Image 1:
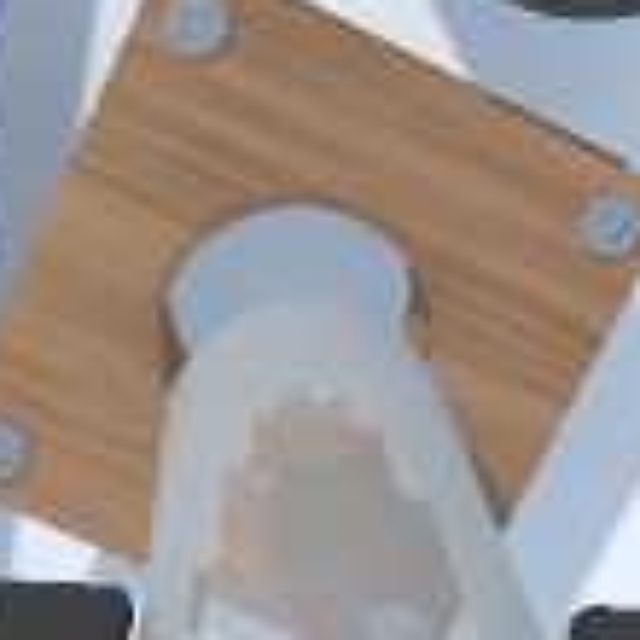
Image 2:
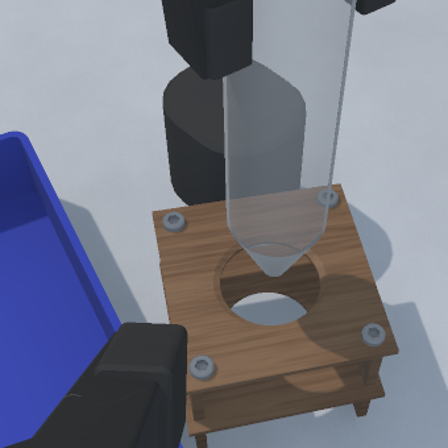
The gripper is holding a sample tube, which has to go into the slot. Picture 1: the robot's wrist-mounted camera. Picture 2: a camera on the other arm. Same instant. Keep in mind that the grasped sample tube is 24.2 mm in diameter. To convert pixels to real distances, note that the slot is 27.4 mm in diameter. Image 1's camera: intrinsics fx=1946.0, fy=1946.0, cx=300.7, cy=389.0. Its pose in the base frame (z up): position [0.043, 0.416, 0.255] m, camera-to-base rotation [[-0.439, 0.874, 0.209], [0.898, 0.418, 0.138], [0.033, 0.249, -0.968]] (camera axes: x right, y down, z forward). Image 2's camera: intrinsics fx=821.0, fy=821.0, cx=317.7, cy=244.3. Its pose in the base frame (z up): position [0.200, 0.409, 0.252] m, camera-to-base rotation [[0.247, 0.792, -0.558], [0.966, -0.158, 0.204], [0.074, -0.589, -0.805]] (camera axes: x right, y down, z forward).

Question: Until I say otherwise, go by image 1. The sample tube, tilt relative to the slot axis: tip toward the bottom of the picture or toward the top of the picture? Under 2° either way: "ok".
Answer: ok
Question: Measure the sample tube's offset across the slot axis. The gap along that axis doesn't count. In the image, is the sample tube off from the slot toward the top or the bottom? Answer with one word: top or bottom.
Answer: bottom
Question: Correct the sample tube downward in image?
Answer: No
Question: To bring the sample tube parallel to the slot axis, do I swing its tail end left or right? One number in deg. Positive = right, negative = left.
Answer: 0
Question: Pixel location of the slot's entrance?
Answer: [296, 344]
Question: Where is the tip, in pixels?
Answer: [298, 375]
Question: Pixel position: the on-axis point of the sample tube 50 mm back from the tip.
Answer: [320, 544]
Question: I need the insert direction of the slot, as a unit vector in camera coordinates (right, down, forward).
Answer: [-0.03, -0.25, 0.97]
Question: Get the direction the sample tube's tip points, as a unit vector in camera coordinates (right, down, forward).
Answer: [-0.03, -0.25, 0.97]
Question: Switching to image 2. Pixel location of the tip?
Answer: [274, 267]
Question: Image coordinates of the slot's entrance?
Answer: [270, 280]
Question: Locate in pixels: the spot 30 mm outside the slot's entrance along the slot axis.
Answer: [273, 211]
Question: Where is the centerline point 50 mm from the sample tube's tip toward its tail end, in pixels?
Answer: [281, 134]
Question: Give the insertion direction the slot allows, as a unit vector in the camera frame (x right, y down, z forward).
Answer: [-0.07, 0.59, 0.80]
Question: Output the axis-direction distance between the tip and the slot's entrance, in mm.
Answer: 7.8 mm
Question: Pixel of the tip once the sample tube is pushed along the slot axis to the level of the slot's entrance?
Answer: [273, 283]
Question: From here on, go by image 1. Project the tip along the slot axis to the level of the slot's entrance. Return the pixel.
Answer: [296, 356]
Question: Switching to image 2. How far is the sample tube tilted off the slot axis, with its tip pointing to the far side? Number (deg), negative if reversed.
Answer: 0
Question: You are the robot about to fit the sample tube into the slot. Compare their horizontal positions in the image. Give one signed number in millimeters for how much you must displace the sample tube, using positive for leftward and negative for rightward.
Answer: +0.8 mm
